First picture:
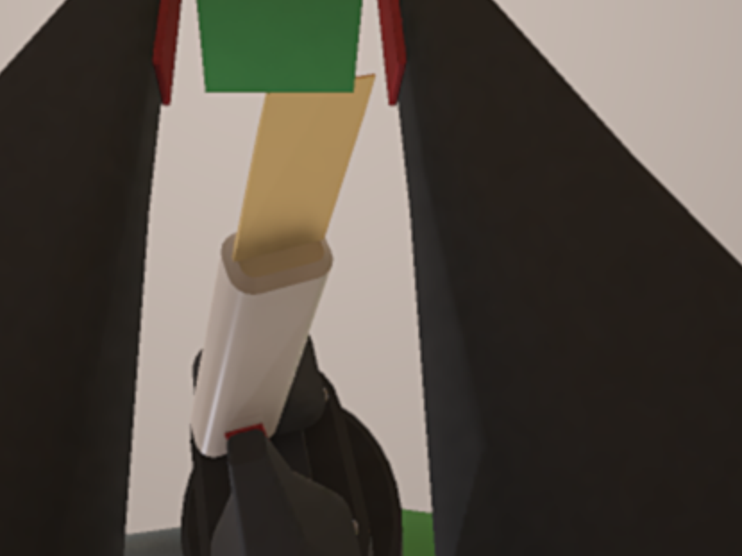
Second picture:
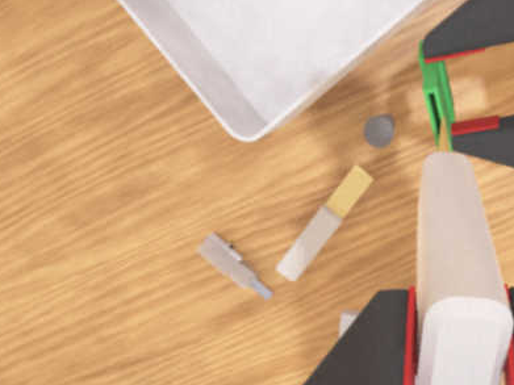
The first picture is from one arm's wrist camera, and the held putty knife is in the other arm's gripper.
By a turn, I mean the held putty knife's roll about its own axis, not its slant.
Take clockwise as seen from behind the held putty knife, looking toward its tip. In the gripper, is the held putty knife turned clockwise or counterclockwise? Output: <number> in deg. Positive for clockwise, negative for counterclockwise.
+9
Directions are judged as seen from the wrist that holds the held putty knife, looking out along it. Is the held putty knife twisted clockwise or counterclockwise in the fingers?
clockwise
